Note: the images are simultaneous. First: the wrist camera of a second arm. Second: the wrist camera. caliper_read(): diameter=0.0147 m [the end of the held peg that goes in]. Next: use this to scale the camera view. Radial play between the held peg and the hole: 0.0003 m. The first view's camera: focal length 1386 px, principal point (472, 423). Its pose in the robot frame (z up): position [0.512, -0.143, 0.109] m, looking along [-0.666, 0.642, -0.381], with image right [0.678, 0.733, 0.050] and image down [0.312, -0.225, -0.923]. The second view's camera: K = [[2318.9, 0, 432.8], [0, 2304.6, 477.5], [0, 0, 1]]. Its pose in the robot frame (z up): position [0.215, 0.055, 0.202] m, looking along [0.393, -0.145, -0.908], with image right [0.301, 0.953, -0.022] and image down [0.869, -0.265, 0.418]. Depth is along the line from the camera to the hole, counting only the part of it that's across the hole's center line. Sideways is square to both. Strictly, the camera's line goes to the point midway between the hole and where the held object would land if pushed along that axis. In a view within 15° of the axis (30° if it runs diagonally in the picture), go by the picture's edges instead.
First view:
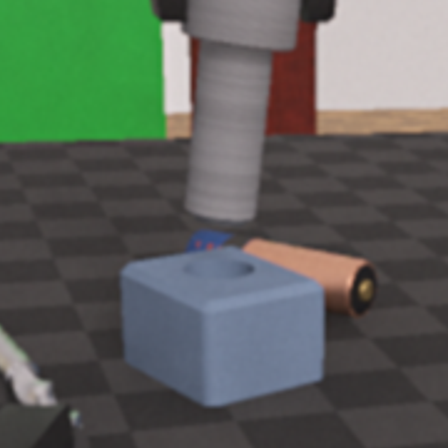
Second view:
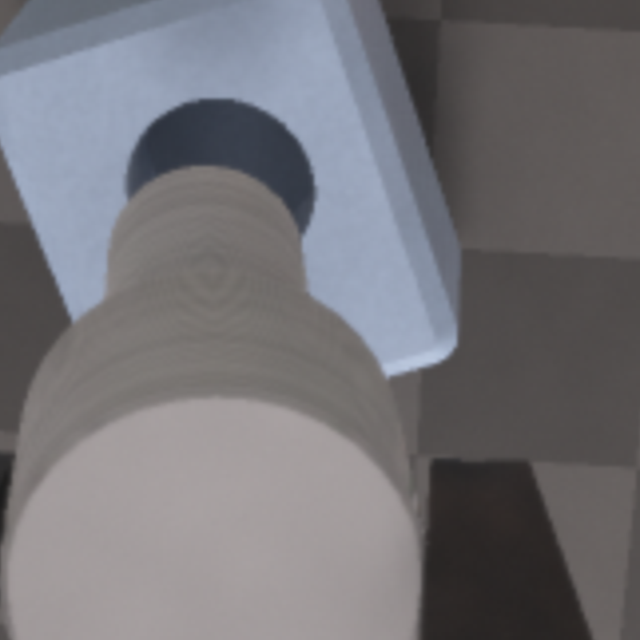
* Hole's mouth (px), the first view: (218, 268)
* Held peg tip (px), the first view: (219, 220)
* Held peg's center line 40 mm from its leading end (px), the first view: (238, 28)
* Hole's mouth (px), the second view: (220, 190)
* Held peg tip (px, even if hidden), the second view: (205, 250)
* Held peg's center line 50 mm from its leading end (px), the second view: (214, 531)
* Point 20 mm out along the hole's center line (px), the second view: (191, 273)
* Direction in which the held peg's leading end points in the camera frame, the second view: [-0.10, -0.41, 0.91]
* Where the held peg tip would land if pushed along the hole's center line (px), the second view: (220, 206)
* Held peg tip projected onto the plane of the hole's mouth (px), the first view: (220, 270)

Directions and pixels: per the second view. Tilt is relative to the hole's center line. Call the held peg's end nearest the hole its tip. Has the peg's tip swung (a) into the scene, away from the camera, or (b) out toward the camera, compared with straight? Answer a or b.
a

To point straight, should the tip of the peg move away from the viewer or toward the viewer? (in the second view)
toward

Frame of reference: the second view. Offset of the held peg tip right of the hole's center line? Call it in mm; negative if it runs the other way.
0.4

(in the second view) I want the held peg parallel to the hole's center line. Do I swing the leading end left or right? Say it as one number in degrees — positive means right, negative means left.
6

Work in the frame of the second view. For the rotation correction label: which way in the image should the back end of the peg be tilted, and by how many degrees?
Left, 6°

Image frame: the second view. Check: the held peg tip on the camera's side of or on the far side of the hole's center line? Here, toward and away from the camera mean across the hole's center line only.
Far side

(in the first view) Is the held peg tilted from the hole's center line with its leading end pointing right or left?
Left

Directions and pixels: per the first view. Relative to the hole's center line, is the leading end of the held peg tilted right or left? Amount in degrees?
Left, 7 degrees
